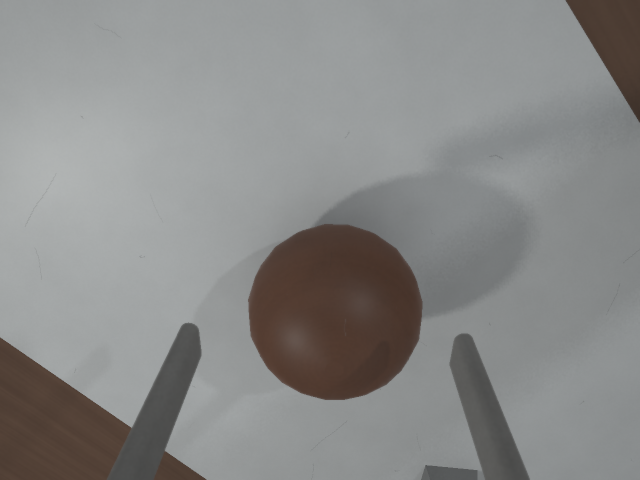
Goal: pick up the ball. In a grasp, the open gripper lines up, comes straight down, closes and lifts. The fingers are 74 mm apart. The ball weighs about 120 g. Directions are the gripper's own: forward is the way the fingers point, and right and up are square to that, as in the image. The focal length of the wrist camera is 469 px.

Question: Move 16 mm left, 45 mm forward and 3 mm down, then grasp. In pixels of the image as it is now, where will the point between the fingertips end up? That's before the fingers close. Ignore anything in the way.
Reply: (285, 272)

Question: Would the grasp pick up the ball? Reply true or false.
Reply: false

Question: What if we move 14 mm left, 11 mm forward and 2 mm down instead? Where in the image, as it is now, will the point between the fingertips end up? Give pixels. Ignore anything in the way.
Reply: (281, 325)

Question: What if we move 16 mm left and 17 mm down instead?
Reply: (274, 385)
